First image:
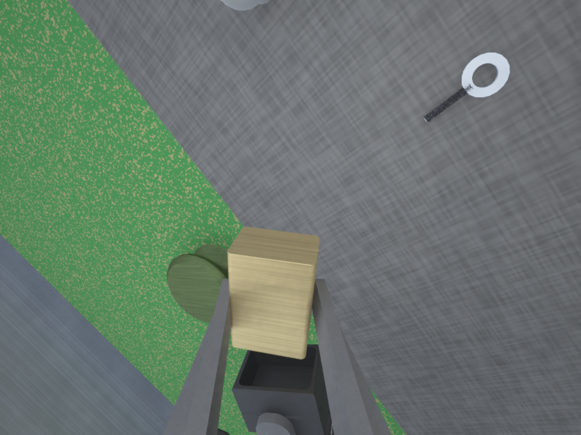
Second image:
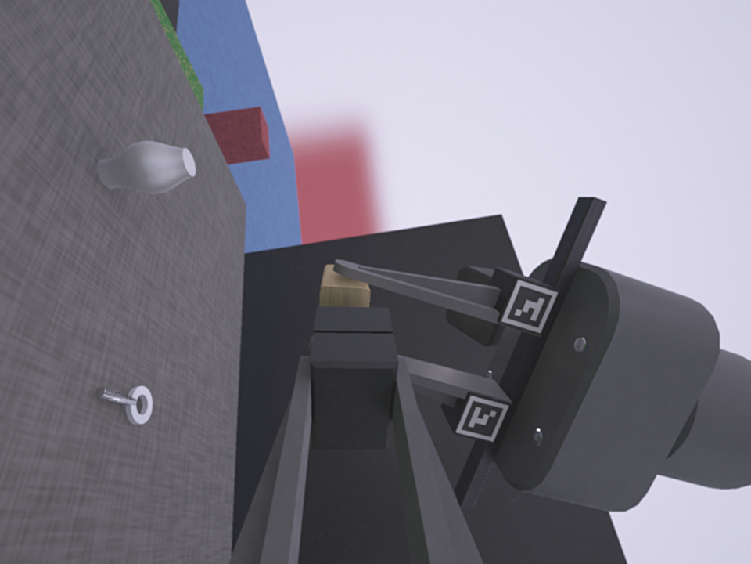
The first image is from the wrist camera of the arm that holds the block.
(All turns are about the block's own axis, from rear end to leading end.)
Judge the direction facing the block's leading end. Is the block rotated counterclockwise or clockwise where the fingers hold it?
Counterclockwise
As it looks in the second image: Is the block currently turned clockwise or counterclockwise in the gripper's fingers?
Counterclockwise
